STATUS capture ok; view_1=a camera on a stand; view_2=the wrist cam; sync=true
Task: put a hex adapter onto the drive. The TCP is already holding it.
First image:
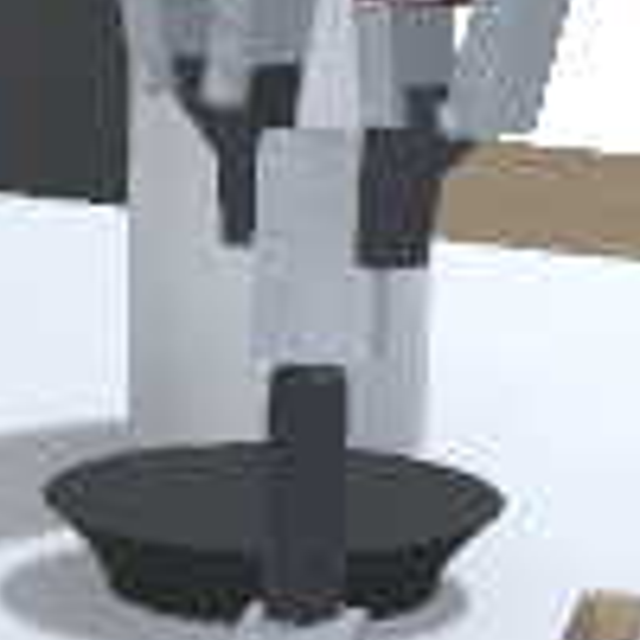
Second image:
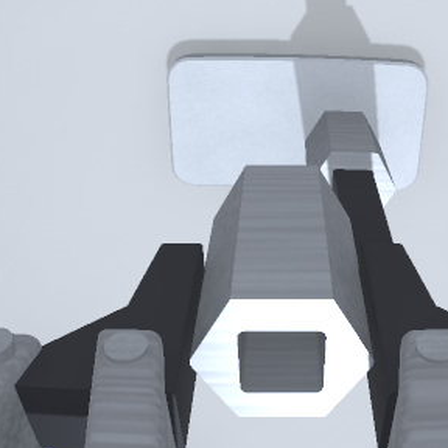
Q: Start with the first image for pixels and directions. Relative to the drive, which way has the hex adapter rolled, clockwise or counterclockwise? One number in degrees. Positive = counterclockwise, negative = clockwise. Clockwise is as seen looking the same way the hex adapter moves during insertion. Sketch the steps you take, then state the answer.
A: Across its leading end, its midline runs from (267, 345) to (367, 363)
Matched to the drive, that would run from (268, 345) to (366, 363)
So it's rolled about 1° counterclockwise
Answer: 1

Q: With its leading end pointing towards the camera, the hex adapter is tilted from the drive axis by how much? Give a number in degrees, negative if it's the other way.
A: 3

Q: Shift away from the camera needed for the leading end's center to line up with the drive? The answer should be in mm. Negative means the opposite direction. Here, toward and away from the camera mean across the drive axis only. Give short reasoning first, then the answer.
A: The first image: leading end at (317, 354), drive at (308, 364)
The second image: leading end at (281, 217), drive at (371, 281)
Let g be the gap along the axis, d the offset away from the first image's camera, and s the offset to the right in the first image
s ≈ 1.3 mm
In the first image it looks 1.6 mm out along the axis: 0.98 g + 0.21 d = 1.6
In the second image it looks -12.7 mm out along the axis: 0.56 g + 0.73 d + 0.39 s = -12.7
Solving: g = 6.6 mm, d = -23.1 mm
Answer: 23.1
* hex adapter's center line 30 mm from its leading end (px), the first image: (326, 156)
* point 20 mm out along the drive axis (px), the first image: (311, 239)
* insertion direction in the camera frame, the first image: [-0.03, 0.95, 0.30]
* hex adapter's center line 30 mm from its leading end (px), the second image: (281, 344)
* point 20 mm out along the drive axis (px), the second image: (384, 351)
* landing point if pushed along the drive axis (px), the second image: (282, 200)
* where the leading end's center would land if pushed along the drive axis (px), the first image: (316, 396)
